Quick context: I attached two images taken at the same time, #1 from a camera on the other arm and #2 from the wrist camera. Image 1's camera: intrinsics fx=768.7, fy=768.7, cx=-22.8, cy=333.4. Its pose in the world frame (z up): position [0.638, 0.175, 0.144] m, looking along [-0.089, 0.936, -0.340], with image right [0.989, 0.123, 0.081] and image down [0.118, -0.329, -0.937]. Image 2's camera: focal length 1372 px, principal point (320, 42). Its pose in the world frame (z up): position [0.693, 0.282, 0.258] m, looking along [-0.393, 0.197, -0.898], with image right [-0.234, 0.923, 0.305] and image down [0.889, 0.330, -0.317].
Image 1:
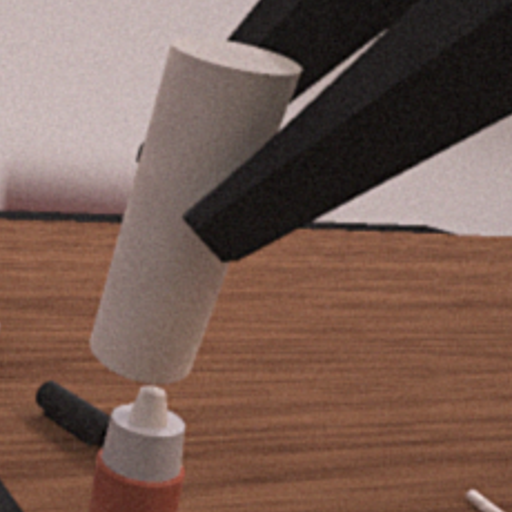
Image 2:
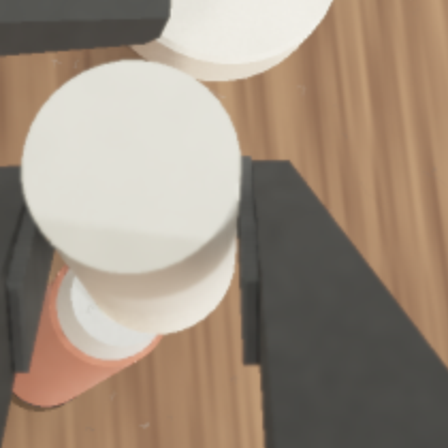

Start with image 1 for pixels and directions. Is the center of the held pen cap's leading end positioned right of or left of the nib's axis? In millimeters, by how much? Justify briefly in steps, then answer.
Leading end at (140, 353), nib at (153, 391)
Gap along the axis ≈ 6.3 mm
Pushed straight on, it lands at (134, 386)
Its miss has a component of 18.8 px left
Scale that way ≈ 5.71 px/mm
Offset = 18.8 / 5.71 = 3.3 mm
Final answer: 3.3 mm left
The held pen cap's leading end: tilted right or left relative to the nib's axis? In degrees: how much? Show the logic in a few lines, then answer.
Leading end at (140, 353)
50 mm back along its center line: (231, 68)
If it were straight, that would be at (189, 55)
The difference has a component of 42.7 px right
At about 6.93 px/mm, that's 42.7 / 6.93 = 6.2 mm
Its tail end leans asin(6.2 / 50) = 7° that way, so its leading end points left
Final answer: 7° left
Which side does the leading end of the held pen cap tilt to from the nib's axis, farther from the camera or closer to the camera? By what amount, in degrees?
12° farther
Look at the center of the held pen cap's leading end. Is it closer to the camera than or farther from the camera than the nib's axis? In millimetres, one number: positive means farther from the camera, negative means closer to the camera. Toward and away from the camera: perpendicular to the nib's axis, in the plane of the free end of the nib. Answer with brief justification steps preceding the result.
Image 1: leading end at (140, 353), nib at (153, 391)
Image 2: leading end at (158, 257), nib at (131, 287)
Let g be the gap along the axis, d the offset away from image 1's camera, and s the offset to the right in image 1
s ≈ -3.3 mm
In image 1 it looks 6.1 mm out along the axis: 0.92 g + 0.38 d = 6.1
In image 2 it looks -0.6 mm across the axis (down is positive): 0.91 d + 0.41 s = -0.6
Solving: g = 6.3 mm, d = 0.8 mm
Final answer: +0.8
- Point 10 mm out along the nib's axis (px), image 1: (162, 338)
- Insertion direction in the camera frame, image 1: [-0.08, 0.94, 0.34]
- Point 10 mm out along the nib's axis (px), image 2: (146, 273)
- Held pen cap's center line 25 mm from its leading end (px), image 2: (148, 220)
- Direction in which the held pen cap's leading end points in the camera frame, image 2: [-0.07, 0.30, 0.95]
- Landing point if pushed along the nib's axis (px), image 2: (148, 266)
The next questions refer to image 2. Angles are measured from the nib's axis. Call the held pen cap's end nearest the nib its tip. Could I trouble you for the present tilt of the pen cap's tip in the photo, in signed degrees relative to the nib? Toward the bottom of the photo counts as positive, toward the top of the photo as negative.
-2°
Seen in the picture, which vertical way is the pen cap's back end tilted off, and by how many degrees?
Down, 2°
